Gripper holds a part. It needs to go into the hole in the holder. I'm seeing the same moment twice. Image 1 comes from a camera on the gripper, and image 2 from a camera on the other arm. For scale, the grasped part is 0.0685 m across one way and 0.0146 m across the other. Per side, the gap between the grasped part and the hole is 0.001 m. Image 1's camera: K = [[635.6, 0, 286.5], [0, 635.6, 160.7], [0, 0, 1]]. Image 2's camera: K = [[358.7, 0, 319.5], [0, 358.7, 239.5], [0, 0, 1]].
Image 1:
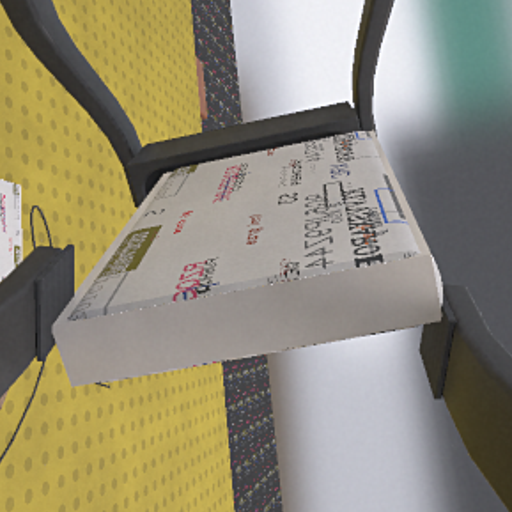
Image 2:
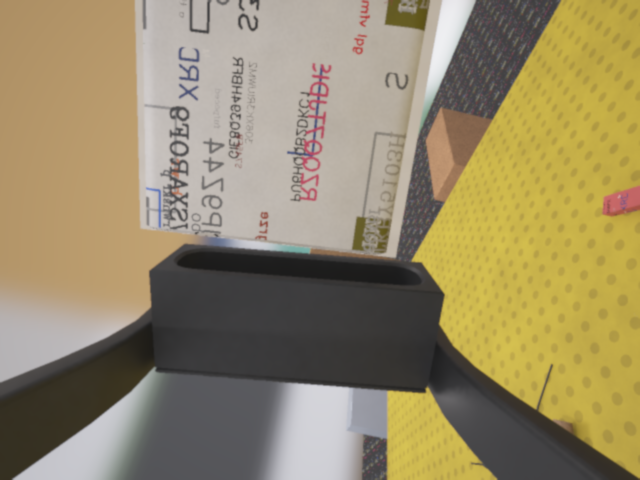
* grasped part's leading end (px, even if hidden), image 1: (273, 170)
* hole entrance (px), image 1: (249, 175)
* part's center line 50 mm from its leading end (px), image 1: (263, 229)
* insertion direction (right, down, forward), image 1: [-0.01, -0.25, 0.97]
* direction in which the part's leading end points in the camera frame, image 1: [0.03, -0.27, 0.96]
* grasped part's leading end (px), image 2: (270, 236)
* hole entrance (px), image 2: (300, 265)
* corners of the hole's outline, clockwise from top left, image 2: (168, 265), (191, 247), (413, 264), (427, 286)
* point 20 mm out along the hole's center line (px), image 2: (304, 197)
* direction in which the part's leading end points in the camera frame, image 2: [-0.11, 0.95, 0.27]
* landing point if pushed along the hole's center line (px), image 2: (269, 265)
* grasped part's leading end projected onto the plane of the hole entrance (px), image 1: (273, 163)
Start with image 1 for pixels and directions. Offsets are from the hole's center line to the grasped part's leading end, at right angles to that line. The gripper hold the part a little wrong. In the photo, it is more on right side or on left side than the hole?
Right side
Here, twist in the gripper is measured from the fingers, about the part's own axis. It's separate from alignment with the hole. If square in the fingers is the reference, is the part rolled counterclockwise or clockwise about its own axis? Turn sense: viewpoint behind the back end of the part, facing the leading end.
counterclockwise
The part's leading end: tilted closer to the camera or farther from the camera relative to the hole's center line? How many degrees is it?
closer, 1 deg
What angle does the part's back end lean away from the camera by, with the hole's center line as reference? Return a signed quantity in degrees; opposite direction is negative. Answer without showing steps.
+1
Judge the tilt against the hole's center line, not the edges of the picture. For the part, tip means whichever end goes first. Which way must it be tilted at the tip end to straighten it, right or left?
left
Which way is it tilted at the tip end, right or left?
right
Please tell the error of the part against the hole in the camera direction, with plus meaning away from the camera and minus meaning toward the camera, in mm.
-4.9 mm
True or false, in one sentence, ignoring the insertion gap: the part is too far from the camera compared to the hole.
False, it is not too far from the camera.
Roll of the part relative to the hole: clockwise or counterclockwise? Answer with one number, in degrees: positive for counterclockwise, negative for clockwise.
0
